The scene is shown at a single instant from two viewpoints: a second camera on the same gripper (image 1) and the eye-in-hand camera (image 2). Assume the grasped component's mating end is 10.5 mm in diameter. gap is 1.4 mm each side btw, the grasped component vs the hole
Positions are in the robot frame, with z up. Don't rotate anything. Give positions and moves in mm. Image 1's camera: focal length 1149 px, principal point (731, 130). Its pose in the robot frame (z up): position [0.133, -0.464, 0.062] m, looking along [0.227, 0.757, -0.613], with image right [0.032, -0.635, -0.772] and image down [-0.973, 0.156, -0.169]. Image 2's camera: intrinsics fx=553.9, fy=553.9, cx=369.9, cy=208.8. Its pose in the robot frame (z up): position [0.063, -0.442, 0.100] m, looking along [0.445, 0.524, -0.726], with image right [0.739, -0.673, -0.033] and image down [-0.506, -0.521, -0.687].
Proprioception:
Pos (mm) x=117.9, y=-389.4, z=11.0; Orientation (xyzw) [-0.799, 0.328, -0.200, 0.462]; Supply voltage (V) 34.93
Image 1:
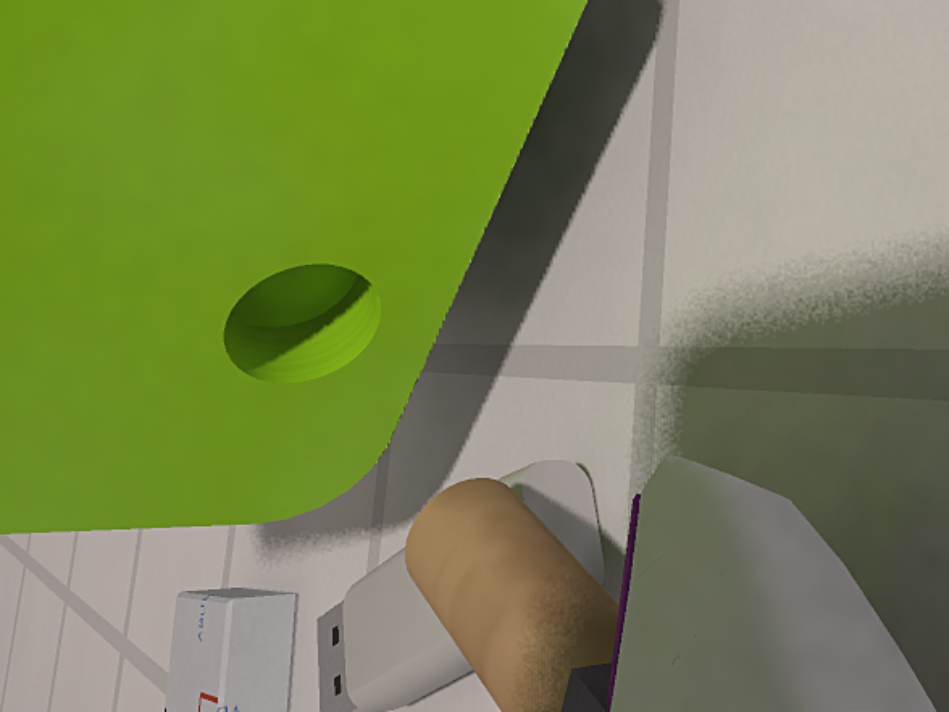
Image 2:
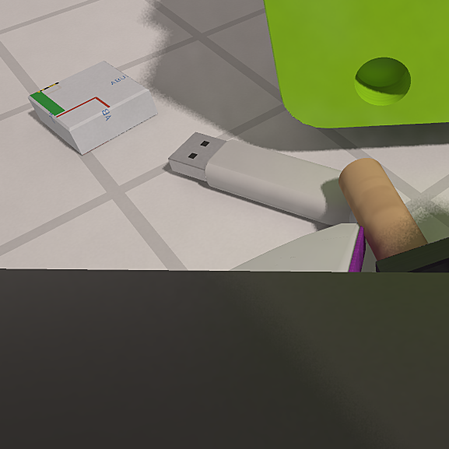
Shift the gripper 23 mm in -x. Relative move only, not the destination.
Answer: x=-23.0, y=0.0, z=0.0
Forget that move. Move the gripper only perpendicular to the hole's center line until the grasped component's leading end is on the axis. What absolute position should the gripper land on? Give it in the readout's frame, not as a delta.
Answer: x=122.7, y=-393.4, z=22.8
